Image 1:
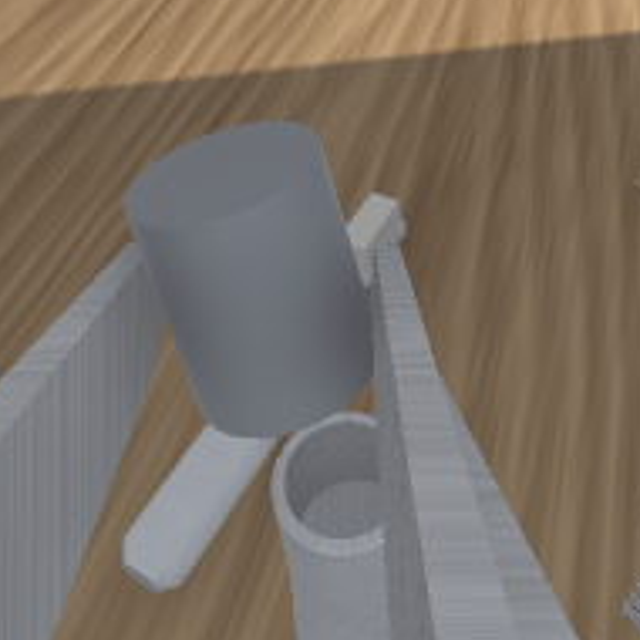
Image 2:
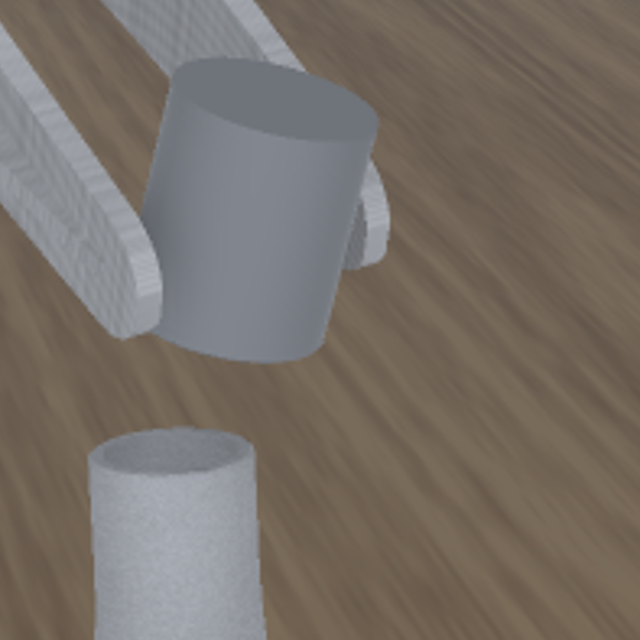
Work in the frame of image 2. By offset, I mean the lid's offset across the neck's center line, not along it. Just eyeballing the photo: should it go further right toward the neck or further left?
It should go further left.
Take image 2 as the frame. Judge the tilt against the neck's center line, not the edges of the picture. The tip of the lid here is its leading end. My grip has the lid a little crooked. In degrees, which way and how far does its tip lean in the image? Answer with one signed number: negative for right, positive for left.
14°
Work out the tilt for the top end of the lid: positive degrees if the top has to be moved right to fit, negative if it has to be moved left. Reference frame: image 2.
-14°
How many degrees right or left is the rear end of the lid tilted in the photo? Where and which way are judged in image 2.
14° right.
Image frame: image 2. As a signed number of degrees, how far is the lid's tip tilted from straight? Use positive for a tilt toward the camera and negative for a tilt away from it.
-8°
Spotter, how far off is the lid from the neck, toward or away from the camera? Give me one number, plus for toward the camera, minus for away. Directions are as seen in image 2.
+2 mm
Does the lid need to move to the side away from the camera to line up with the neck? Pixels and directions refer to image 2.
Yes
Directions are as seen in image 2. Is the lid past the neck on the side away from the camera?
No
